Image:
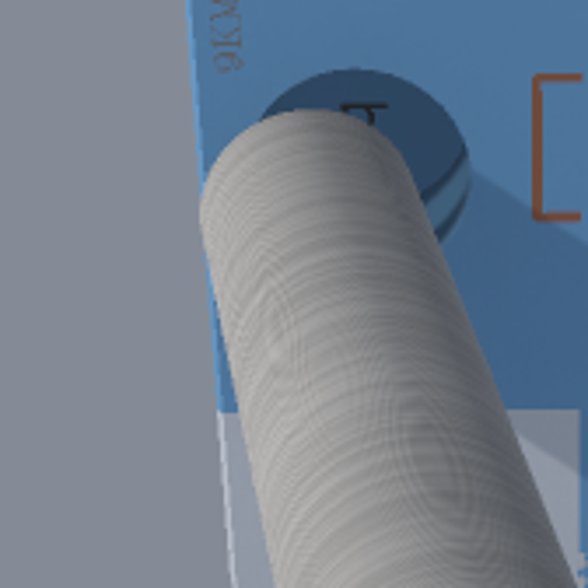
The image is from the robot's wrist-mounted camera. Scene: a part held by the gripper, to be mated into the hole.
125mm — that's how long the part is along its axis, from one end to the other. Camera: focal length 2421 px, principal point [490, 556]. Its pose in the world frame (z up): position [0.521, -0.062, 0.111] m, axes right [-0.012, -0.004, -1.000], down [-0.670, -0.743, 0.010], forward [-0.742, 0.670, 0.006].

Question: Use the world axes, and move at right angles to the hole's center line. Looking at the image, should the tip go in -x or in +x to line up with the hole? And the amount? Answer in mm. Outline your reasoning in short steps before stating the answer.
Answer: Move right ≈ 4.6 mm, along [-0.17, -0.05, -0.98]
Move away from the camera ≈ -0.6 mm, along [-0.94, -0.28, 0.18]
x: 4.6 × -0.17 + -0.6 × -0.94 = -0.2 mm
Answer: 0.2 mm -x
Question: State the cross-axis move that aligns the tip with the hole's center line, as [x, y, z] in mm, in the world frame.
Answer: [-0.2, -0.1, -4.7]
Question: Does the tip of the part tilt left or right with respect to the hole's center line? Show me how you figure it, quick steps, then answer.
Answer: Tip at [308, 212]
50 mm back along its center line: [378, 442]
If it were straight, that would be at [272, 440]
The difference has a component of 105.8 px right
At about 11.52 px/mm, that's 105.8 / 11.52 = 9.2 mm
Its rear end leans asin(9.2 / 50) = 11° that way, so its tip points left
Answer: left
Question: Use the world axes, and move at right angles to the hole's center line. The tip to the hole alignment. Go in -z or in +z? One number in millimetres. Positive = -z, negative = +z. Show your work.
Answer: Move right ≈ 4.6 mm, along [-0.17, -0.05, -0.98]
Move away from the camera ≈ -0.6 mm, along [-0.94, -0.28, 0.18]
z: 4.6 × -0.98 + -0.6 × 0.18 = -4.6 mm
Answer: 4.6
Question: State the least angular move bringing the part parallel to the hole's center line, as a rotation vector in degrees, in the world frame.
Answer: [-10, -3, 1]
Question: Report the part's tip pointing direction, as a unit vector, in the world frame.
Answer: [-0.27, 0.95, 0.18]
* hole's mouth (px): [358, 177]
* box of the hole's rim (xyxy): [244, 69, 470, 280]
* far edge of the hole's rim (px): [343, 279]
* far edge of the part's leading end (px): [295, 310]
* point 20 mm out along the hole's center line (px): [348, 253]
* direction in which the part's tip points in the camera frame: [-0.18, -0.52, 0.83]
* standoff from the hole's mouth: 9.9 mm
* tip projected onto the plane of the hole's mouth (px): [314, 176]
